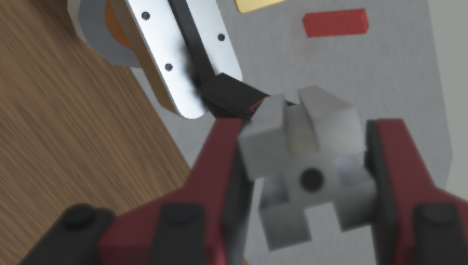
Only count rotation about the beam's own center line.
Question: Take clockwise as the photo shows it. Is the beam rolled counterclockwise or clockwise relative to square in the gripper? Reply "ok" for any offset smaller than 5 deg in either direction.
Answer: Counterclockwise
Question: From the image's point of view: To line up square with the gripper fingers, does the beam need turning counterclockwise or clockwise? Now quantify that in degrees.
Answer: Clockwise, 14 deg
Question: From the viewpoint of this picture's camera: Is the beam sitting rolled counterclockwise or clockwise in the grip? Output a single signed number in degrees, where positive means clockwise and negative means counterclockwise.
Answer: -14
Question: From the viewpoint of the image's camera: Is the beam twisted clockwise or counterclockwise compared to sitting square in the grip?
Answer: Counterclockwise
